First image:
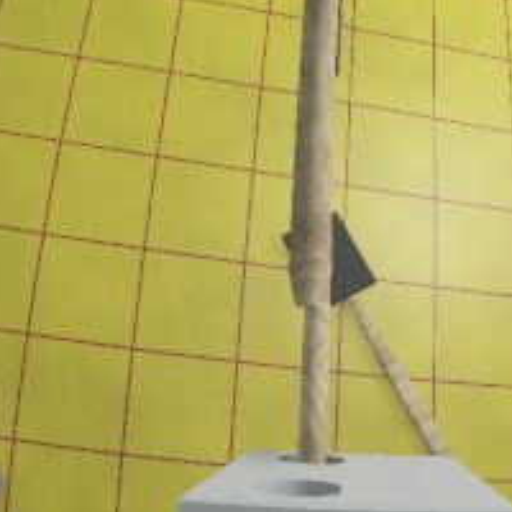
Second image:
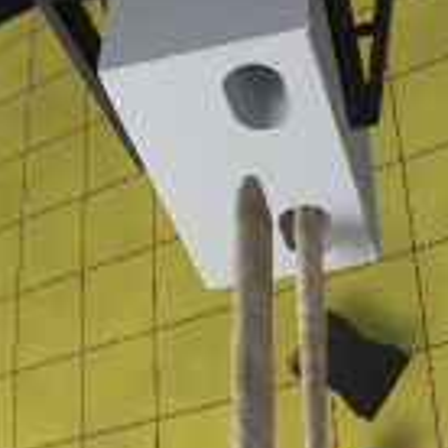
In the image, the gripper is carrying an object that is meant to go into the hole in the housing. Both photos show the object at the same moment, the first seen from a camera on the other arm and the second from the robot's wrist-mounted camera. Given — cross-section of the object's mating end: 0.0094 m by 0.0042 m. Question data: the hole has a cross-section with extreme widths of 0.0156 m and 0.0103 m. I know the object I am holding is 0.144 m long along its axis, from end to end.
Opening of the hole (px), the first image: [297, 487]
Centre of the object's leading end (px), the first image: [305, 306]
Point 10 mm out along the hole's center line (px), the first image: [300, 404]
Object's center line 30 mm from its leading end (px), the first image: [318, 66]
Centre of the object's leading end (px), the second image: [253, 187]
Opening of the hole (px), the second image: [257, 97]
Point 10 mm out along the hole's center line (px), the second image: [258, 139]
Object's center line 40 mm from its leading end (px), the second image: [253, 411]
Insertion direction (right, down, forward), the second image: [0.00, -0.77, 0.64]
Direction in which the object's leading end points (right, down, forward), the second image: [0.00, -0.77, 0.64]
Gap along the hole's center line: 21.8 mm
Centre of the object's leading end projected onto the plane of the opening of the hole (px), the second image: [254, 91]
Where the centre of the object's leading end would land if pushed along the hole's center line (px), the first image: [298, 489]
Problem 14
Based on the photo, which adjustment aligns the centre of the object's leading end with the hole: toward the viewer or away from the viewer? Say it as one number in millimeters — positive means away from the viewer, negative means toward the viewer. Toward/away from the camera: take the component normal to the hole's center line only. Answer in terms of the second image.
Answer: +1.5
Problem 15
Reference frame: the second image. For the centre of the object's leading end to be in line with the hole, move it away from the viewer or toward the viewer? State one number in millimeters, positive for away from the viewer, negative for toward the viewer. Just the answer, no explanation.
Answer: +1.5
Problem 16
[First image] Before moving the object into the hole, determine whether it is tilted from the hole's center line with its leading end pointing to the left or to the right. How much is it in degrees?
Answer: 0°
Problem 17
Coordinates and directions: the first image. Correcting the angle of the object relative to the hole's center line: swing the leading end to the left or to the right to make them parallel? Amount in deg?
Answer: 0°
